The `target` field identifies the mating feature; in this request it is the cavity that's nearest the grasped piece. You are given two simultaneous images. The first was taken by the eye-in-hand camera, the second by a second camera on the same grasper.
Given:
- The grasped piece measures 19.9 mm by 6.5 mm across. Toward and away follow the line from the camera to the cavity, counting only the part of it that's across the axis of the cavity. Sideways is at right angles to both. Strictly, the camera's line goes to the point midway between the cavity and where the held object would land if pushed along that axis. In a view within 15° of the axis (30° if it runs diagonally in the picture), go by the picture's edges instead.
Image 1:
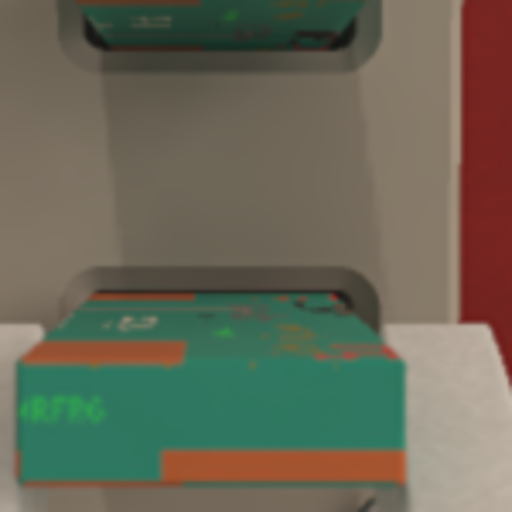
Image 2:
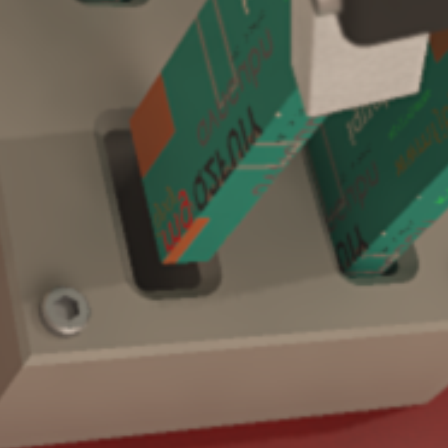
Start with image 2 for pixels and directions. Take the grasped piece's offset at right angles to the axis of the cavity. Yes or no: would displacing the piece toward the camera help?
Yes

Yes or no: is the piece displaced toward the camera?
No
